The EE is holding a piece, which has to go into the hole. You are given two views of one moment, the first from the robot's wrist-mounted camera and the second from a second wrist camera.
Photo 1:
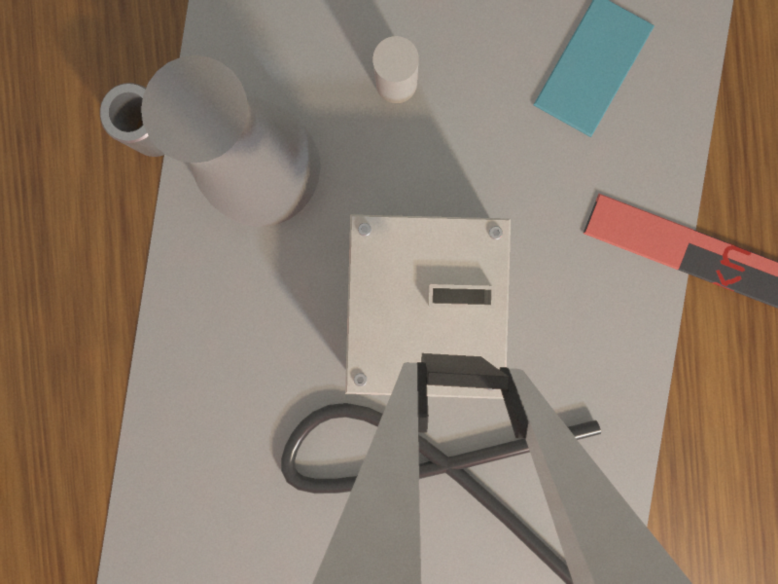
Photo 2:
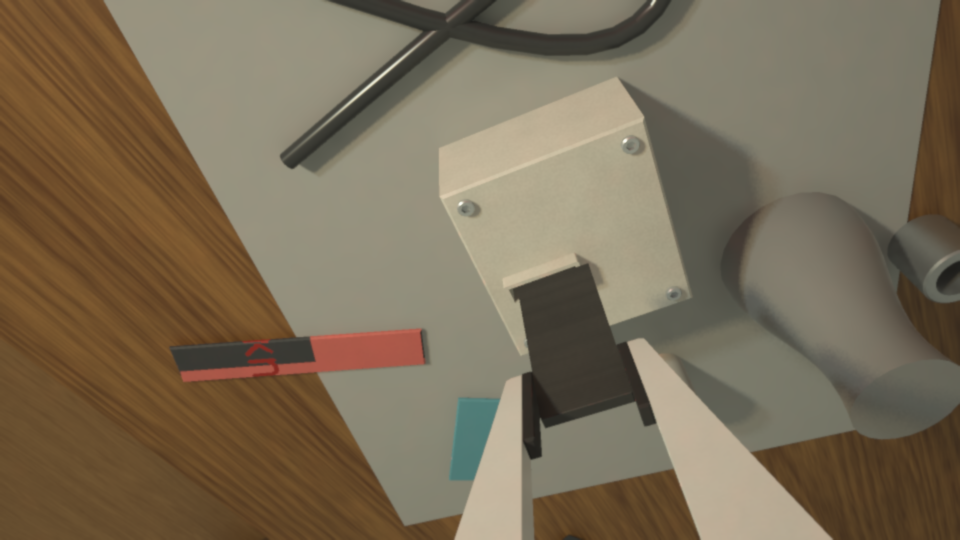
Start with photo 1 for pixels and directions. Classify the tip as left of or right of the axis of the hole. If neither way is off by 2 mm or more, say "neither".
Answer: left

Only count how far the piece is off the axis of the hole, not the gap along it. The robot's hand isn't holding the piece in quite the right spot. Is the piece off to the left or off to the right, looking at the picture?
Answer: It's off to the left.

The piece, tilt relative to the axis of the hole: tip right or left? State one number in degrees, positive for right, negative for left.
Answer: 0

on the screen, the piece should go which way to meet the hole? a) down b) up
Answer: b

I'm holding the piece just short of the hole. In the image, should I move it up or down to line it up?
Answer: up

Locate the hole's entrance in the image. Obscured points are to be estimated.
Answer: (461, 296)

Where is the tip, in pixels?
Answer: (451, 359)

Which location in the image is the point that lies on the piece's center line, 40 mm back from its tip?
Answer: (466, 379)

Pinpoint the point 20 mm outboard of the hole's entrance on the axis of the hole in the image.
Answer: (468, 297)

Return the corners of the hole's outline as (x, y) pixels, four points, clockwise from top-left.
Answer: (432, 287), (491, 289), (491, 305), (432, 303)

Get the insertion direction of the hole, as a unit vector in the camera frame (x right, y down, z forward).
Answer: [0.03, 0.00, 1.00]

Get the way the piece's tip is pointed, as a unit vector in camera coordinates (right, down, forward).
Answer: [0.03, 0.01, 1.00]

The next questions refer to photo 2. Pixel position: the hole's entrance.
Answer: (544, 284)

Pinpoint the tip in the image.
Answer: (554, 279)

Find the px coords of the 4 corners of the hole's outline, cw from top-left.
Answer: (508, 289), (575, 265), (580, 279), (515, 303)

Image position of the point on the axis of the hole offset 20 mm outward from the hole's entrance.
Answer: (554, 328)

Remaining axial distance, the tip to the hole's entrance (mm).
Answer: 24.6 mm

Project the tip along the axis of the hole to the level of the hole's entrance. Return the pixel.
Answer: (540, 227)

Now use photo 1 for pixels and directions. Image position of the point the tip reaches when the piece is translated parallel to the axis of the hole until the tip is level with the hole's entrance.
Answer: (444, 350)

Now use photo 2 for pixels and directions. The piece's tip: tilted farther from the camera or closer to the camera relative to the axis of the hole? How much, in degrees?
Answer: closer, 1 deg
